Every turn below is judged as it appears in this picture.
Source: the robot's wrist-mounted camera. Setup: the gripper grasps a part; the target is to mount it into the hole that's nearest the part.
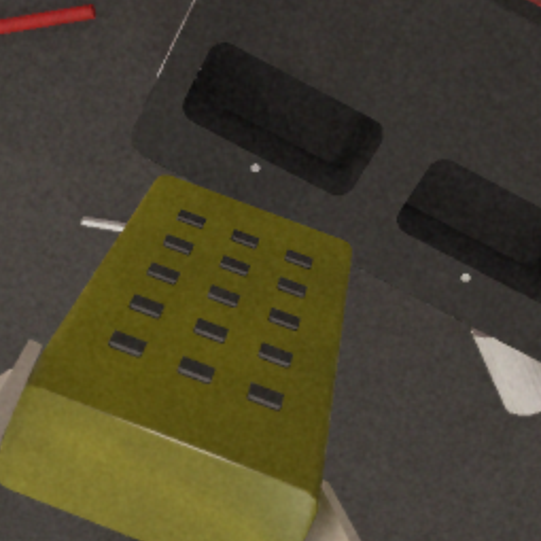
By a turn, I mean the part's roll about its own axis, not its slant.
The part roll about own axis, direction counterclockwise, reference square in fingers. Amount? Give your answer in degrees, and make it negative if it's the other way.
9

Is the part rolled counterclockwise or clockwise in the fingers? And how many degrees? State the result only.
9 degrees counterclockwise
